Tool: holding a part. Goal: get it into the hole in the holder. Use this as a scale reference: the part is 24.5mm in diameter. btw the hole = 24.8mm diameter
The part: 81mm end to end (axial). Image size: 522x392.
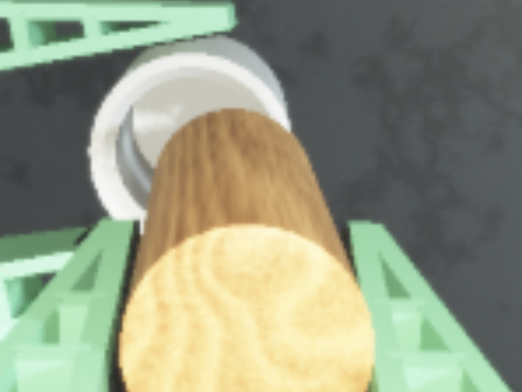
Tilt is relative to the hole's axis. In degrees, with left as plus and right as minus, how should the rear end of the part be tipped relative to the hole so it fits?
+2°
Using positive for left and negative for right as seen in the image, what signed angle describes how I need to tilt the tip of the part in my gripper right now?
-2°
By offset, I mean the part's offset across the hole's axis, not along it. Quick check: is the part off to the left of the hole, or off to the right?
It's off to the right.
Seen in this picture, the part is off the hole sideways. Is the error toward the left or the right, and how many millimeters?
Toward the right, 7 mm
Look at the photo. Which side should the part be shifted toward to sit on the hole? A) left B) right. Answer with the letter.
A
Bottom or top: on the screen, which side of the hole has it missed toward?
bottom
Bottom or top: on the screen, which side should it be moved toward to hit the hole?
top
